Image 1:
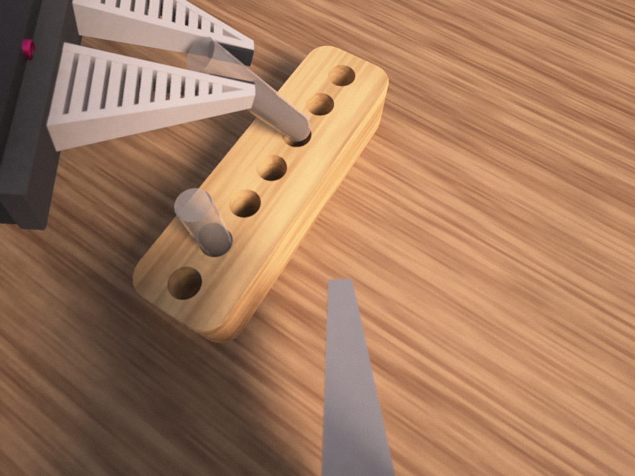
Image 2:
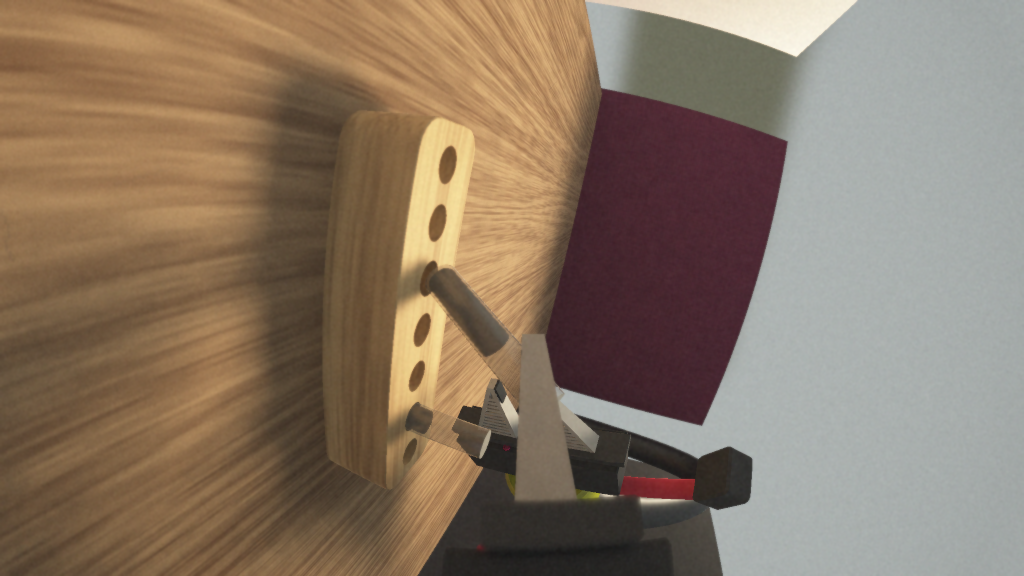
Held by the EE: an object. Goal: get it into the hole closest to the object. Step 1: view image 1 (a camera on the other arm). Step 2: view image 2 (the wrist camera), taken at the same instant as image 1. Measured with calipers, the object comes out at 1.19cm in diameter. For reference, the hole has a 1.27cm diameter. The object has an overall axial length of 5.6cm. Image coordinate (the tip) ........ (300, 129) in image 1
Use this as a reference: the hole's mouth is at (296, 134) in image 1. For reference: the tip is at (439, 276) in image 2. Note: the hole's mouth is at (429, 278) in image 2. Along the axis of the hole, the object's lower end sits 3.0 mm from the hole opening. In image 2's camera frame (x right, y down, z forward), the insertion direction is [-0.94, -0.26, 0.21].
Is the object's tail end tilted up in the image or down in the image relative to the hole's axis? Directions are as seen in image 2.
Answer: Down
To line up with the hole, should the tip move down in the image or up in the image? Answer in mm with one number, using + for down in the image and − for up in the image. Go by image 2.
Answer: 2
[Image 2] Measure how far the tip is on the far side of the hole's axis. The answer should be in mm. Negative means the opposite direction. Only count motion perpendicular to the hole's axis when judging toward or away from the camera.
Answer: 1
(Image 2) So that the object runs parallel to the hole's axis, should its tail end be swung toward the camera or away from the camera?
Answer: Away
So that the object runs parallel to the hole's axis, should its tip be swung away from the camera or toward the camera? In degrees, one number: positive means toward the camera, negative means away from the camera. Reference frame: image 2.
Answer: 14
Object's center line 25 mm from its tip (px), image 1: (263, 102)
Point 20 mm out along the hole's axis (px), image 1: (294, 102)
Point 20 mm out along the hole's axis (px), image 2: (483, 294)
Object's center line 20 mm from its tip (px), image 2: (473, 318)
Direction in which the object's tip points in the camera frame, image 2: [-0.62, -0.67, 0.41]
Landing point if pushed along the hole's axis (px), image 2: (431, 274)
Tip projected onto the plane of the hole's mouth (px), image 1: (300, 133)
